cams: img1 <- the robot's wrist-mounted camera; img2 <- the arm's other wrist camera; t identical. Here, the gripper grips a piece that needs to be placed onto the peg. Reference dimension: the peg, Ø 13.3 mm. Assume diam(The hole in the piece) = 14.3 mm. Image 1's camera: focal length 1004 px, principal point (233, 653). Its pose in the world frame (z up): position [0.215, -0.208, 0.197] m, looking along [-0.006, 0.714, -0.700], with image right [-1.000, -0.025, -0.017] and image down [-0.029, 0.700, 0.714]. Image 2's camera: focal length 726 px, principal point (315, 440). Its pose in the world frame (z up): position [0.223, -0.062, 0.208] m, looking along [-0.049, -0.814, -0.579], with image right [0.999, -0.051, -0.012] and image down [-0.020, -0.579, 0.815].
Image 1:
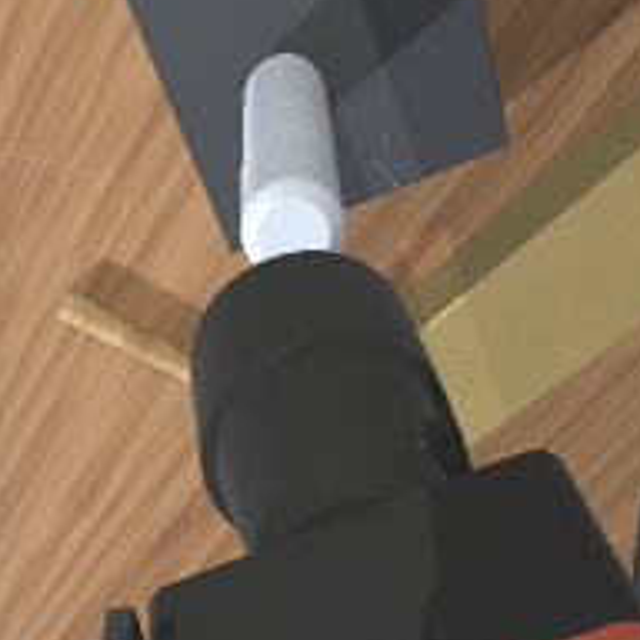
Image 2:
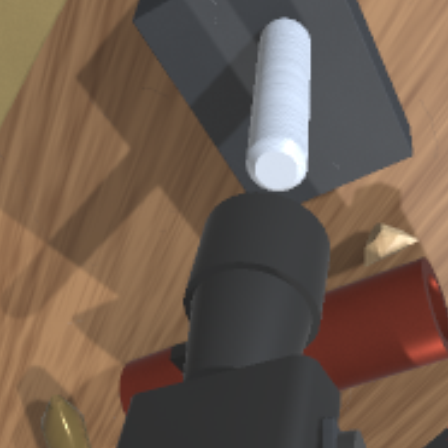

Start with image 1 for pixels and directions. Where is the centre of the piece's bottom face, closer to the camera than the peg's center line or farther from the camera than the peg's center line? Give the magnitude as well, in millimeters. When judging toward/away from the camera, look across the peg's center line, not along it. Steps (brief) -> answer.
Image 1: leading end at (301, 360), peg at (293, 237)
Image 2: leading end at (267, 244), peg at (276, 170)
Let g be the gap along the axis, d the offset away from image 1's camera, and s the offset to the right in image 1
s ≈ 0.1 mm
In image 1 it looks 12.4 mm out along the axis: 0.39 g + 0.92 d = 12.4
In image 2 it looks 13.4 mm out along the axis: 0.57 g - 0.79 d + 0.23 s = 13.4
Solving: g = 26.5 mm, d = 2.2 mm
Answer: Farther, 2.2 mm

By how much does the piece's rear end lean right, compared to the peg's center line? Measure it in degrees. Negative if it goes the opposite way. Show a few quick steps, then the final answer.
Leading end at (301, 360)
30 mm back along its center line: (348, 528)
If it were straight, that would be at (312, 535)
The difference has a component of 36.0 px right
At about 11.49 px/mm, that's 36.0 / 11.49 = 3.1 mm
Its rear end leans asin(3.1 / 30) = 6° that way, so its leading end points left
Answer: 6
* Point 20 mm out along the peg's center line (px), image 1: (297, 313)
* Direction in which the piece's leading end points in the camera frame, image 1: [-0.09, -0.70, 0.71]
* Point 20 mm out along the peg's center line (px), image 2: (272, 231)
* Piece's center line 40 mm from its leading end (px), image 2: (229, 415)
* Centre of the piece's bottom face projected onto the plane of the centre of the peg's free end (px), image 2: (273, 161)
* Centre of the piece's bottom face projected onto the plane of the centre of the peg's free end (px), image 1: (295, 254)

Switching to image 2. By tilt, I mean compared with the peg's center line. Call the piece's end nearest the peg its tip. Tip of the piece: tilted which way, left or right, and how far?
6° to the right

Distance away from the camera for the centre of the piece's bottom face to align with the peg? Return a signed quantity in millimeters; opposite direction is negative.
2.0

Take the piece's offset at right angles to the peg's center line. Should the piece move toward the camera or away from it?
away

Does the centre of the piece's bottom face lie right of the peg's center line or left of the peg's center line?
Left

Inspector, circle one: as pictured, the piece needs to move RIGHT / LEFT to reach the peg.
Right
